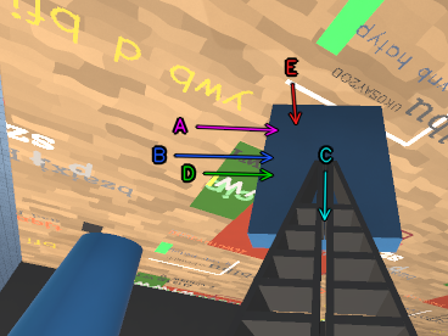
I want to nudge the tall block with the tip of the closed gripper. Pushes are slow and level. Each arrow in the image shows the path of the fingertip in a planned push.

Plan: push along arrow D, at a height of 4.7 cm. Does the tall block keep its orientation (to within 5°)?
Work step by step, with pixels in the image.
The push goes from (204, 173) to (271, 175).
In the image, it goes mostly right.
The center of mass is at (325, 167). Projected to the push's height, it's at (325, 181).
The push's line passes through the center of mass.
Pushing right, through the center of mass, slides it with almost no turn.
Answer: Yes
